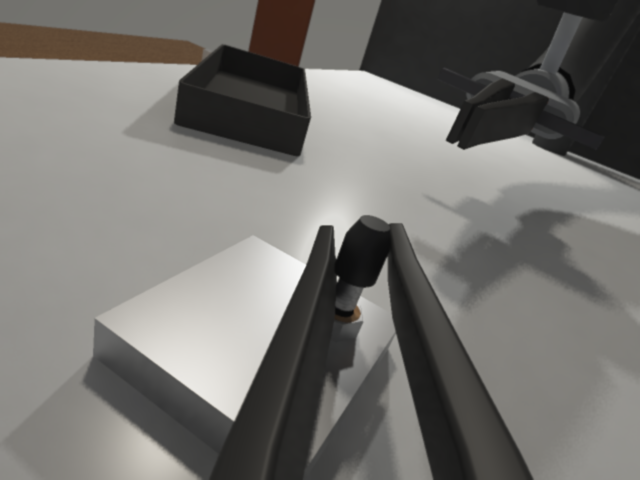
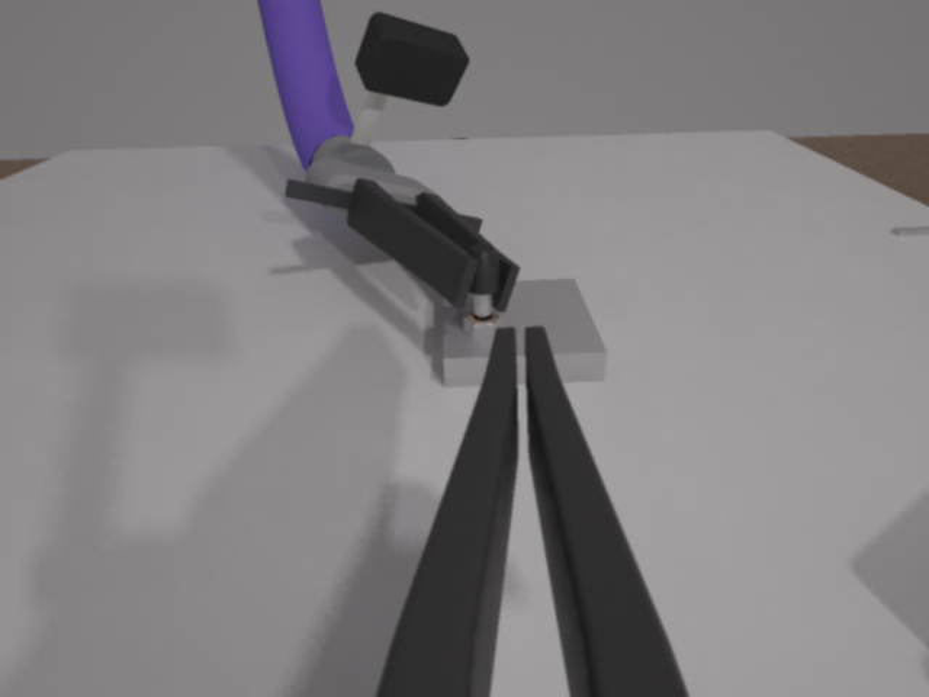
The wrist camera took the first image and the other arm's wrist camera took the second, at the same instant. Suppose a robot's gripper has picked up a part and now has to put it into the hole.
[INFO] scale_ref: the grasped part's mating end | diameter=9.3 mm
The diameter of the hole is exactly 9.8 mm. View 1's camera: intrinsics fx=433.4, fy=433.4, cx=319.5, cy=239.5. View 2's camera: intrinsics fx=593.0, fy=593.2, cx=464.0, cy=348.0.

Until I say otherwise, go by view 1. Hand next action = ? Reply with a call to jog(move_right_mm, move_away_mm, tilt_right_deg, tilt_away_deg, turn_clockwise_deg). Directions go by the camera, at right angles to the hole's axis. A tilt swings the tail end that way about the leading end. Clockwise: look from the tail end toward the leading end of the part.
jog(0.0, 0.0, 0, -1, 0)
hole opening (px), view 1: (341, 308)
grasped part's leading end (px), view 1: (342, 305)
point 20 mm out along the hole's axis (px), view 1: (359, 263)
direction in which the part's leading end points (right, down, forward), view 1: [-0.28, 0.84, 0.47]
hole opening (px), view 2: (482, 316)
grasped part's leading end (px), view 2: (482, 313)
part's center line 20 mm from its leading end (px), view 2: (482, 276)
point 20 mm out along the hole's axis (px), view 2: (482, 279)
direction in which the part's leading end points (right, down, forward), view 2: [0.02, 0.85, 0.53]
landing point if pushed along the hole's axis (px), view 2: (482, 316)
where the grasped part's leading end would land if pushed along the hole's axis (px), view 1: (341, 308)
